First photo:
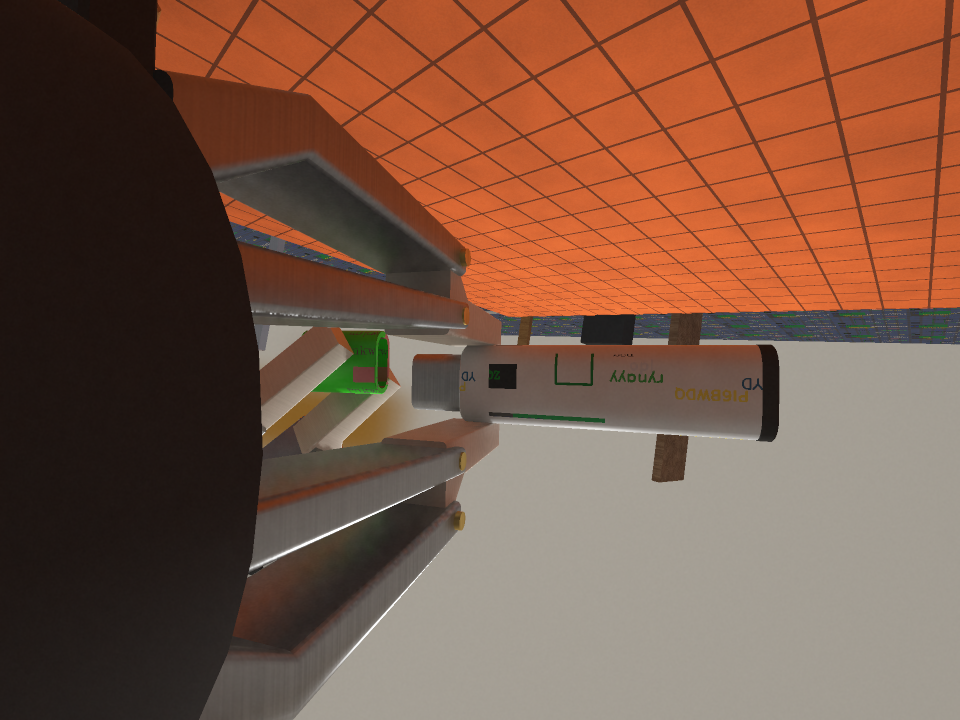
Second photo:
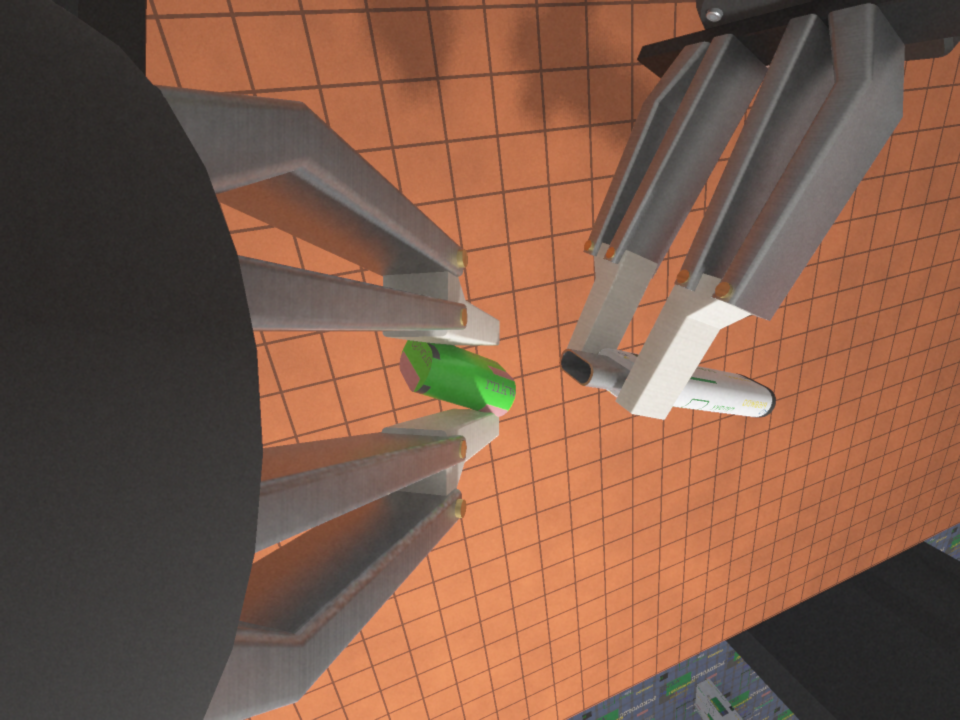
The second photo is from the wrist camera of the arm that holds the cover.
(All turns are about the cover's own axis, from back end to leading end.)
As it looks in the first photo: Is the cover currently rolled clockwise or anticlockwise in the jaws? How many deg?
anticlockwise, 26.6°
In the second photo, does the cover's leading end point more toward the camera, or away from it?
away
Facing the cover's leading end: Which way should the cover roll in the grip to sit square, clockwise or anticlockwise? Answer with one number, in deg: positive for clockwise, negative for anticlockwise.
26.6
